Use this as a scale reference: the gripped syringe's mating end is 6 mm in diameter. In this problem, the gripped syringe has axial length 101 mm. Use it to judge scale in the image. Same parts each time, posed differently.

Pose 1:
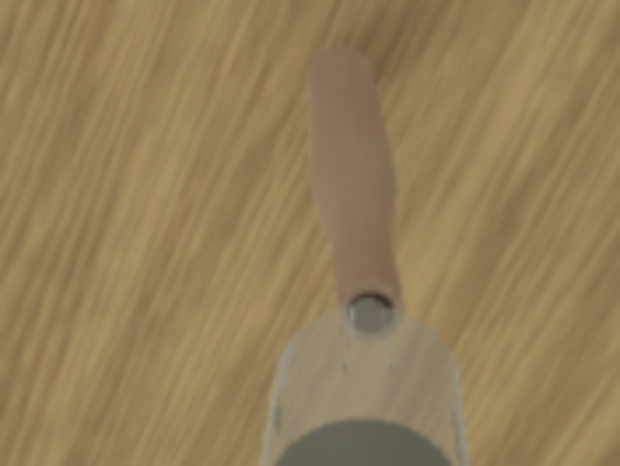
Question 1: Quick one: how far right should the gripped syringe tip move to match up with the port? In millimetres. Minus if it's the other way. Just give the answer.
0.4

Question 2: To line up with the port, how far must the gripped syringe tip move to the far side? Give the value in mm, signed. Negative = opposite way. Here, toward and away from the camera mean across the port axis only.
1.8

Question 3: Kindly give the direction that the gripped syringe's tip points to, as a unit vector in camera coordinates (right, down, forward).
[0.05, -0.38, 0.92]

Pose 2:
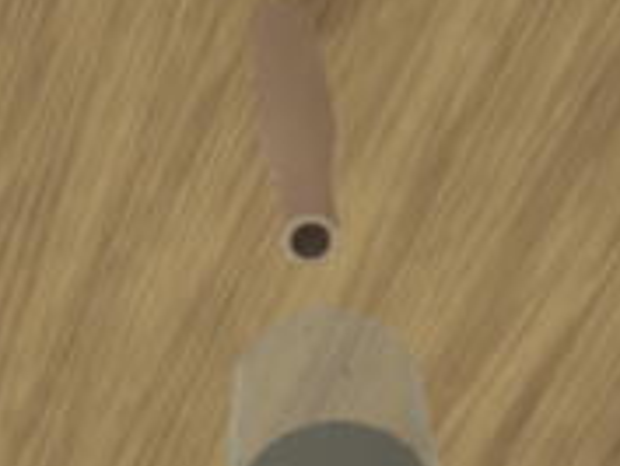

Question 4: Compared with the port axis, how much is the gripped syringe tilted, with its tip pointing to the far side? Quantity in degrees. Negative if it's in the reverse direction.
3

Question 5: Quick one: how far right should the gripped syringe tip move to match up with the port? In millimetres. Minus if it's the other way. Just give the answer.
0.0

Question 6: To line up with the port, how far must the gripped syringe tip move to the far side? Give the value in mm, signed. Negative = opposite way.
2.4

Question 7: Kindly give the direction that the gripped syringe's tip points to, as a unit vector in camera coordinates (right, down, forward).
[-0.05, -0.37, 0.93]

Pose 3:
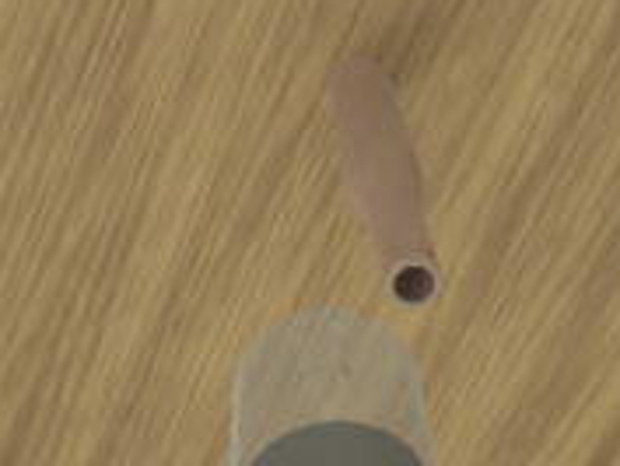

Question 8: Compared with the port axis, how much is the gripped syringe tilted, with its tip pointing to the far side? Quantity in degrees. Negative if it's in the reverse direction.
-1

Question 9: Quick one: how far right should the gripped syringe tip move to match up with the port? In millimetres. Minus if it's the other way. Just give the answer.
14.7

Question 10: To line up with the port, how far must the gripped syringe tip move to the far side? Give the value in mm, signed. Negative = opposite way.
9.2

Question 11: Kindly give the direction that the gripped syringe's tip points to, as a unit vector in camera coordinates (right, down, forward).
[-0.05, -0.37, 0.93]

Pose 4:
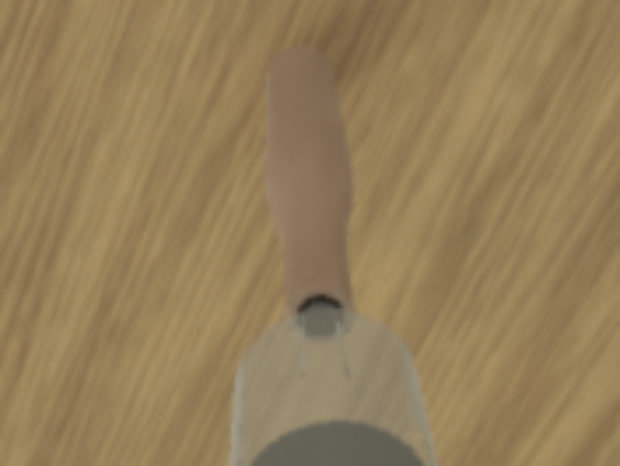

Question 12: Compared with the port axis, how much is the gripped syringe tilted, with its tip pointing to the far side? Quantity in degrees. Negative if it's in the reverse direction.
0

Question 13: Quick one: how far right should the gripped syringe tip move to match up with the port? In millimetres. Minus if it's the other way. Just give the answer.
0.0

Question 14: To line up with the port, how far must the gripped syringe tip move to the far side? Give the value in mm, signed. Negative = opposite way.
0.0

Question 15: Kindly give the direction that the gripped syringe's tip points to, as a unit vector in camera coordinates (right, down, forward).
[-0.05, -0.37, 0.93]
